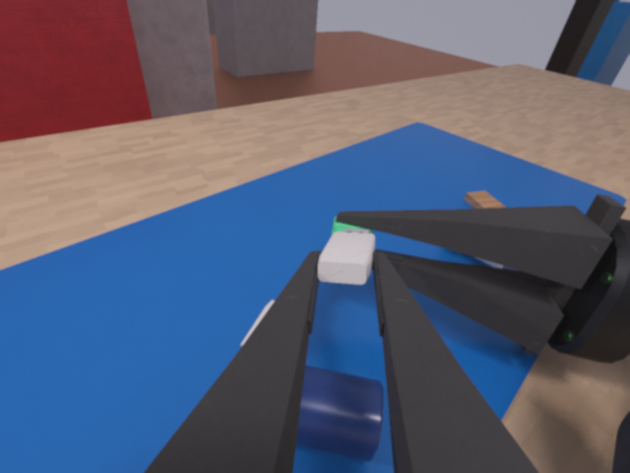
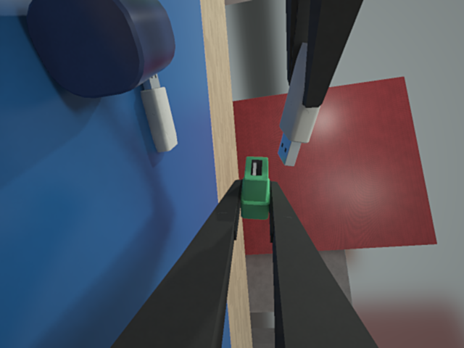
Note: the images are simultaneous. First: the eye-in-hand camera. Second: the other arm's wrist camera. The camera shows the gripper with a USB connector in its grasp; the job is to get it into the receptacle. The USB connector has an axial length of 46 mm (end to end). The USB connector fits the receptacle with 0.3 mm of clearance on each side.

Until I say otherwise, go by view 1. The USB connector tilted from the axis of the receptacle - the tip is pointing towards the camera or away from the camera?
away

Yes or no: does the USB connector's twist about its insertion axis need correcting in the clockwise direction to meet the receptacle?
Yes

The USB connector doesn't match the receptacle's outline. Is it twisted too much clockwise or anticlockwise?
anticlockwise

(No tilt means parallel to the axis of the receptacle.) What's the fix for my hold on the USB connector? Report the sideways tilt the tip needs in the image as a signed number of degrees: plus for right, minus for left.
-7°

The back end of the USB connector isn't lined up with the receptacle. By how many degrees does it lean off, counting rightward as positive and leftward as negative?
-7°

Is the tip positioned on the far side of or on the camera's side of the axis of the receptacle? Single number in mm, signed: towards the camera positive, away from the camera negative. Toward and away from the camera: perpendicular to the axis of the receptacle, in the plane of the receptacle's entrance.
12.3
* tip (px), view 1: x=356, y=233
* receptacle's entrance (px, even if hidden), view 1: x=351, y=250
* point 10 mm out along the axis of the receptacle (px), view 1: x=351, y=261
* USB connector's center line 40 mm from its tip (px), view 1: x=344, y=266
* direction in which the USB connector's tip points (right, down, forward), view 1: [0.21, -0.30, 0.93]
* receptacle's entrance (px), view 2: x=256, y=167
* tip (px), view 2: x=285, y=159
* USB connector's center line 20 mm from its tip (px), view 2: x=298, y=116
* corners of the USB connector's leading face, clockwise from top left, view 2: x=277, y=153, x=286, y=154, x=294, y=166, x=284, y=165
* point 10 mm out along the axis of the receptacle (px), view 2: x=257, y=148
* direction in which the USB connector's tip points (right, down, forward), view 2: [-0.16, 0.86, 0.48]
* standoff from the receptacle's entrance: 4.8 mm
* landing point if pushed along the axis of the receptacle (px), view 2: x=284, y=168
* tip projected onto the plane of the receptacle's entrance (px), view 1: x=356, y=228

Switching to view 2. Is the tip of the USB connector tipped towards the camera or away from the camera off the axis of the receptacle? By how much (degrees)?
towards, 10°

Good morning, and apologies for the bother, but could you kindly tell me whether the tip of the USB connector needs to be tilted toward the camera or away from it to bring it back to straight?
Away
